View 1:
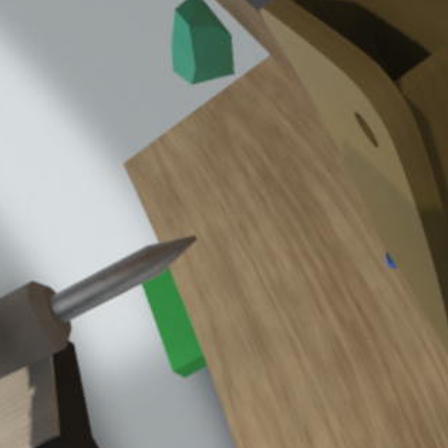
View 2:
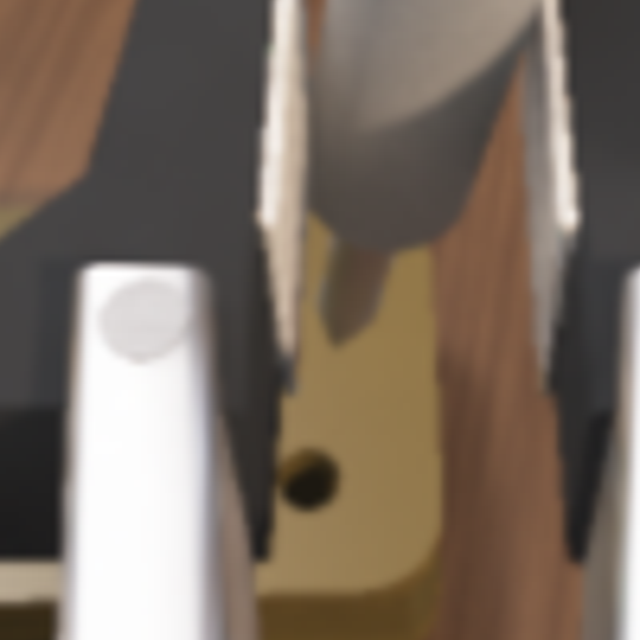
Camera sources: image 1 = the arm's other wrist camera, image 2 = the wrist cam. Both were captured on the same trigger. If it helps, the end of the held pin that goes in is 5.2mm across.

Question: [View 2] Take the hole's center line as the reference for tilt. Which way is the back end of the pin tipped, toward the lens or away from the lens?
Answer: Toward the lens
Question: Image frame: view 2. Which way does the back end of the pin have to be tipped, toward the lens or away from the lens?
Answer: Away from the lens
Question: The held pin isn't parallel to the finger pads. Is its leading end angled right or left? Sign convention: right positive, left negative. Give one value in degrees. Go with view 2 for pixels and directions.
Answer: -10
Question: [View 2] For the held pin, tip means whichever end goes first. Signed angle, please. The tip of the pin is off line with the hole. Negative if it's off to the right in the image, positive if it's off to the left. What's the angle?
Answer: 9°
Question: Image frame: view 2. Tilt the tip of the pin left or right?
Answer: Right
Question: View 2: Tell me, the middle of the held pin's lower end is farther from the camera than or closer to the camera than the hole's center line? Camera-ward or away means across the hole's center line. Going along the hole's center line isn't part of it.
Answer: Closer
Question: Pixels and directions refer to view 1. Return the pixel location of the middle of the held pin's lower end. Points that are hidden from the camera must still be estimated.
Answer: (196, 237)
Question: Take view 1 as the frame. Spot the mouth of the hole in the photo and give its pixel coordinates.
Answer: (366, 129)
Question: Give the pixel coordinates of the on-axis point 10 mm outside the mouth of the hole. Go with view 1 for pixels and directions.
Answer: (319, 162)
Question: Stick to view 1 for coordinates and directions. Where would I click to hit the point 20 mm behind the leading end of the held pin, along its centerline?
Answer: (91, 292)
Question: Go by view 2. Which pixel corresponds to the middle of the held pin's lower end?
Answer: (335, 345)
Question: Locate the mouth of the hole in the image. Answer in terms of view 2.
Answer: (308, 479)
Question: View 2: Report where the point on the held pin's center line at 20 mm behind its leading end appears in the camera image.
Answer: (367, 231)
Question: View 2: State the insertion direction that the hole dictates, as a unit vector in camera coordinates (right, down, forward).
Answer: [0.02, 0.68, 0.73]
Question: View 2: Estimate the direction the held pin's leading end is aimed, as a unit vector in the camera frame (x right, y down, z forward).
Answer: [-0.15, 0.64, 0.75]
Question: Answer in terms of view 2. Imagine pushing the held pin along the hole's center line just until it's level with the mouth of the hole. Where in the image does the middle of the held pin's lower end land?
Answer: (348, 506)
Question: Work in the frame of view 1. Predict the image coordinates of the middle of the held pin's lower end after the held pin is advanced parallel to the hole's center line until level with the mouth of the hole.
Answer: (367, 120)
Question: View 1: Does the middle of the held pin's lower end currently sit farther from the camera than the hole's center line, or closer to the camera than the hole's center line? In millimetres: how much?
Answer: 5.1 mm closer
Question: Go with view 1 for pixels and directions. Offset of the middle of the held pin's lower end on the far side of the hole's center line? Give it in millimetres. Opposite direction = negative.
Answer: -5.1
